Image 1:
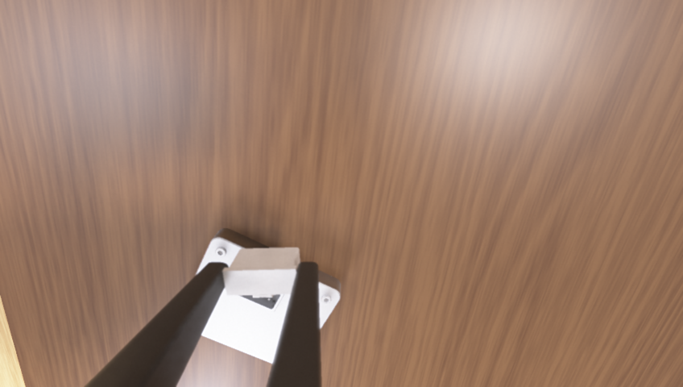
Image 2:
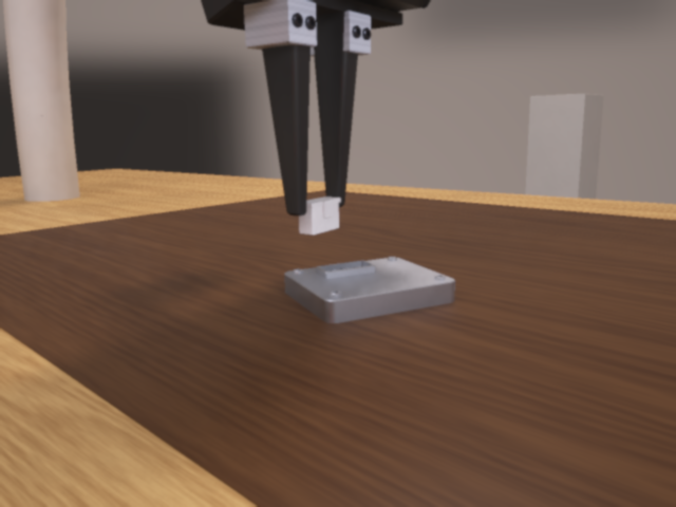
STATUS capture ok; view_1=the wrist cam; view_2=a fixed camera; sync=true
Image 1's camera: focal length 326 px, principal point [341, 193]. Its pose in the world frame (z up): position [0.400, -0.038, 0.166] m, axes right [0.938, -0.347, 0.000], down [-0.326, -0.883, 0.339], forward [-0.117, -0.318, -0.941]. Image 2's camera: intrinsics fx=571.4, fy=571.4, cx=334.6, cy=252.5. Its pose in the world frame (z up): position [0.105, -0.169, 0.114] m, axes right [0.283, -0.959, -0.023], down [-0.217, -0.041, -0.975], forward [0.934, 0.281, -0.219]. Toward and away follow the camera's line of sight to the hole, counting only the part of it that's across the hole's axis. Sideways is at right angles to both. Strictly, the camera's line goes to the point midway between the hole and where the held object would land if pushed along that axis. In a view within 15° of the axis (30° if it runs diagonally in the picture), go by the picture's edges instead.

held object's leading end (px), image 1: [270, 258]
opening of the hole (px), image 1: [253, 291]
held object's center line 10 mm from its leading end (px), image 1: [263, 274]
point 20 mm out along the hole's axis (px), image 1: [238, 327]
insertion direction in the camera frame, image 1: [0.00, -0.34, 0.94]
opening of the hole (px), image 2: [345, 265]
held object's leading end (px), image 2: [319, 230]
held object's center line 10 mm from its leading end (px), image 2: [319, 209]
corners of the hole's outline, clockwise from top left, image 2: [318, 266], [362, 260], [372, 265], [327, 271]
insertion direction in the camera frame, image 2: [0.02, 0.98, 0.22]
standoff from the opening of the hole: 11.6 mm
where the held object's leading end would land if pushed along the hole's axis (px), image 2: [320, 254]
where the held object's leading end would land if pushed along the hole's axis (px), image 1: [276, 242]
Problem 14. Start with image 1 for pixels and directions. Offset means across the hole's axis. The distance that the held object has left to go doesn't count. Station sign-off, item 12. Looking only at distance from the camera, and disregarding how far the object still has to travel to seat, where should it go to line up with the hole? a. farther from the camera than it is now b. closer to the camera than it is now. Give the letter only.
a
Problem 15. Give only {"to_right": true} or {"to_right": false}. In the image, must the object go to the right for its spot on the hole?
{"to_right": false}
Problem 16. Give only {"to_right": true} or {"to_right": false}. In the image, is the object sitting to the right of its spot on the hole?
{"to_right": true}
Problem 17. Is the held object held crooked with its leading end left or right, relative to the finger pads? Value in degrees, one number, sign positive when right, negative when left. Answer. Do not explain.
0
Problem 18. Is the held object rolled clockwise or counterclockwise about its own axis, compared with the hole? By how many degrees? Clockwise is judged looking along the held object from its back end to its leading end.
counterclockwise, 30 degrees
